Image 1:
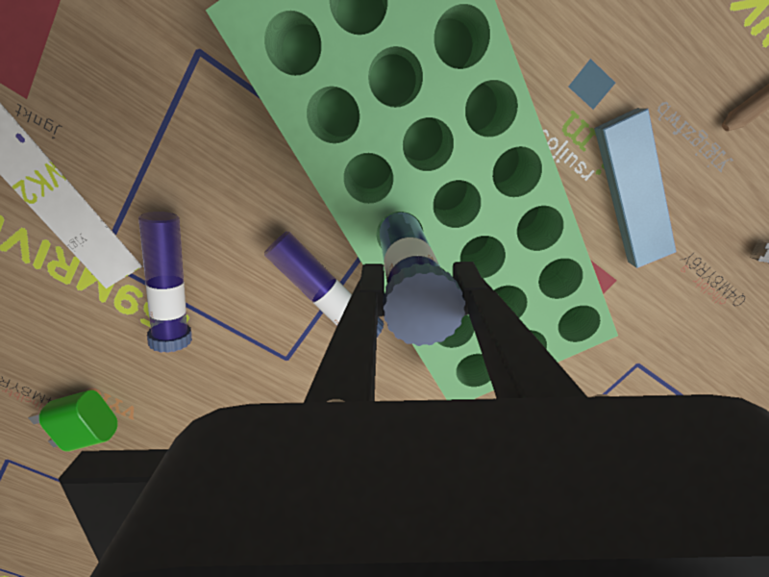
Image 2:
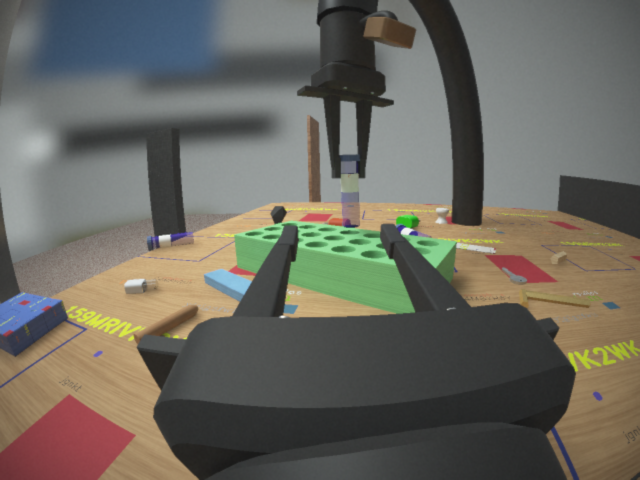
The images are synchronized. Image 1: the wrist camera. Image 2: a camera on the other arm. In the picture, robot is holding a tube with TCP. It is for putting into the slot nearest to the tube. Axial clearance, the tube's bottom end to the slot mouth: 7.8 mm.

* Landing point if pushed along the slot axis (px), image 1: x=399, y=227
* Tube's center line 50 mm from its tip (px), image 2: x=349, y=182
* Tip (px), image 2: x=351, y=226
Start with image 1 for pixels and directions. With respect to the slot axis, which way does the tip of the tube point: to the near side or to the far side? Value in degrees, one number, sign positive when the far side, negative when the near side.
0
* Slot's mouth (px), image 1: x=400, y=234
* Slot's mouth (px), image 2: x=349, y=232
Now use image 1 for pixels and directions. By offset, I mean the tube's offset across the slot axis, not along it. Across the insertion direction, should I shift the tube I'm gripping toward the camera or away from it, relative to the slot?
I should shift it away from the camera.
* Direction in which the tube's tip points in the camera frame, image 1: [-0.07, -0.41, 0.91]
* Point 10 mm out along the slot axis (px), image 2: x=349, y=223
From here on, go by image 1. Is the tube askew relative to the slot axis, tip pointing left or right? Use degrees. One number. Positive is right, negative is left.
-2
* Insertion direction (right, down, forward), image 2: [0.02, 0.97, 0.25]
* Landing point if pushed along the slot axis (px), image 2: x=351, y=232
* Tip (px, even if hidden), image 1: x=400, y=232
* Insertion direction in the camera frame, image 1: [-0.03, -0.41, 0.91]
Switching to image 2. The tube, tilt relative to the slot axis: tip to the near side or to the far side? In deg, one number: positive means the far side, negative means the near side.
1
